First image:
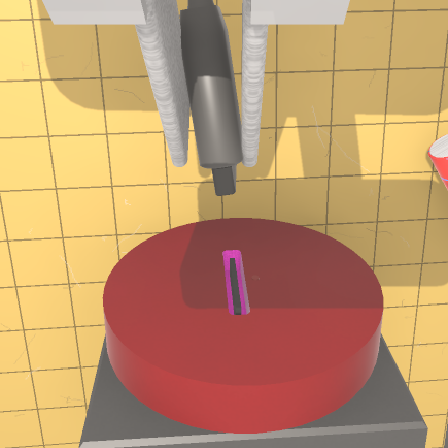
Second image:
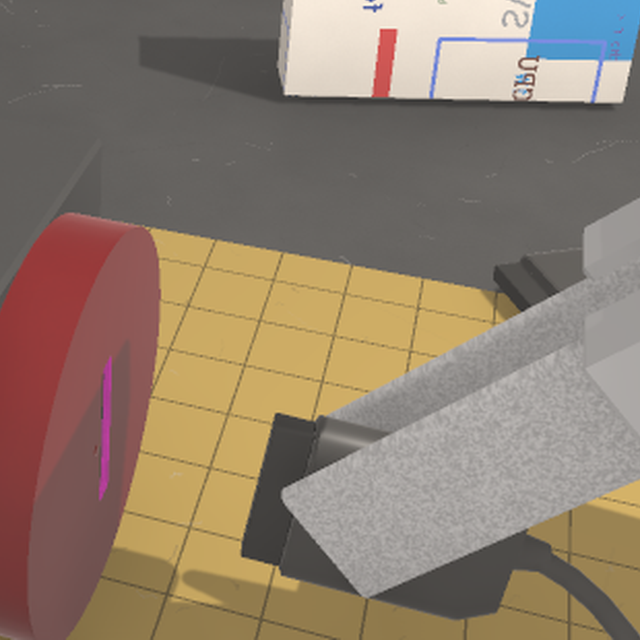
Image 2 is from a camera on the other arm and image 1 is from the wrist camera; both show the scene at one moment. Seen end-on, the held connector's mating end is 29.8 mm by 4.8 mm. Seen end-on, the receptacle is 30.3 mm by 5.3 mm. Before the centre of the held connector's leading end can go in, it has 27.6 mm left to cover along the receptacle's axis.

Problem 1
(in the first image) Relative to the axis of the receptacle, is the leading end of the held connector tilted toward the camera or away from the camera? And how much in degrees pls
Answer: toward, 7°

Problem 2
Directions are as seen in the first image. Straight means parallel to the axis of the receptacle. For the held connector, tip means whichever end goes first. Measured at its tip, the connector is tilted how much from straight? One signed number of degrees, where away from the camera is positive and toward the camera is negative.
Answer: -7°

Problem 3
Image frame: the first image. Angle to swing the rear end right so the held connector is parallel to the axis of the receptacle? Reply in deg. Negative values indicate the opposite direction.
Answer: 9

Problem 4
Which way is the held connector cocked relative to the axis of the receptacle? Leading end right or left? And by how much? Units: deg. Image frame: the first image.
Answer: right, 9°

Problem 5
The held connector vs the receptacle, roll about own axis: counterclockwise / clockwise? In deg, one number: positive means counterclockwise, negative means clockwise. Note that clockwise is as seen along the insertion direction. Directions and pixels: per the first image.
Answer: -4

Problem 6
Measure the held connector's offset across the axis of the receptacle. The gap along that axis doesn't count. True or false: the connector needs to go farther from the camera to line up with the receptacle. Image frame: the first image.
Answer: False
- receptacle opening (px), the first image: (235, 279)
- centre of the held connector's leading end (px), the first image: (227, 177)
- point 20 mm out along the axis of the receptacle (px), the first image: (235, 213)
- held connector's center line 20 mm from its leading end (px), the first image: (215, 103)
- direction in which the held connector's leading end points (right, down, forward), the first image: [0.14, 0.97, 0.21]
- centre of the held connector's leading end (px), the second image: (257, 485)
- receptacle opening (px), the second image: (105, 429)
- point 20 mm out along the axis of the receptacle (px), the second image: (214, 457)
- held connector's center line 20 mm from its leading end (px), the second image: (371, 514)
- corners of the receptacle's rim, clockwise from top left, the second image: (112, 353), (108, 484), (99, 503), (102, 371)
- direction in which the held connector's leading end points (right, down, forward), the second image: [-0.97, -0.21, 0.13]
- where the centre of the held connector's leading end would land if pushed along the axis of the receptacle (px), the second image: (108, 447)
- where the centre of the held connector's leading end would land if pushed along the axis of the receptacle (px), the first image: (227, 267)

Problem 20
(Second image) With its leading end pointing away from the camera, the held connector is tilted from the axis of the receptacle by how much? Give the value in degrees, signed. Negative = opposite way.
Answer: -11

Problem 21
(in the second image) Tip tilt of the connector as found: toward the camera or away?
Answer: As found, the tip is tilted 11° toward the camera.

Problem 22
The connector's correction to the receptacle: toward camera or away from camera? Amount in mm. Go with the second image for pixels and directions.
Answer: Toward camera, 5 mm.
